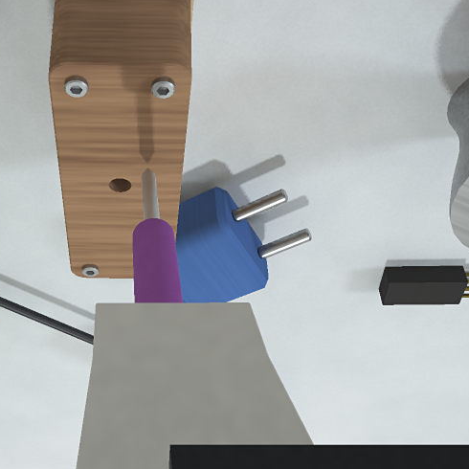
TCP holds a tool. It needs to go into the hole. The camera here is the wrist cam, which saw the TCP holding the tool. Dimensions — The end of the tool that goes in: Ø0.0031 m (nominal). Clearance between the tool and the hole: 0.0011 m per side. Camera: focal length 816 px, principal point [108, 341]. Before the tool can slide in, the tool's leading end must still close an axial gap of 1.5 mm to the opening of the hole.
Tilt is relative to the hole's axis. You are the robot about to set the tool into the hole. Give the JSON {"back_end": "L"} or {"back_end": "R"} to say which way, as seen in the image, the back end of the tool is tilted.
{"back_end": "R"}
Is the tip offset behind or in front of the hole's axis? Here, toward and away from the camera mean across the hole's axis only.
in front
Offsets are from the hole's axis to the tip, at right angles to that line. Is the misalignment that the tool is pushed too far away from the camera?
No
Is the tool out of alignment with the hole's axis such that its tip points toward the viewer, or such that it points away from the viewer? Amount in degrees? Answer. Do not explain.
away, 29.8°
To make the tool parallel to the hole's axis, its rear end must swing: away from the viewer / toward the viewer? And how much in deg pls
away, 29.8°
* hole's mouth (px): [120, 185]
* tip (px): [147, 168]
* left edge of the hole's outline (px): [108, 185]
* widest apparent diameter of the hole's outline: 23 px
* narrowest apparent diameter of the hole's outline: 14 px
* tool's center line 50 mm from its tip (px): [156, 282]
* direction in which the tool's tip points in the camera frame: [0.01, -0.57, 0.82]
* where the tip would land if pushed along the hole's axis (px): [147, 163]
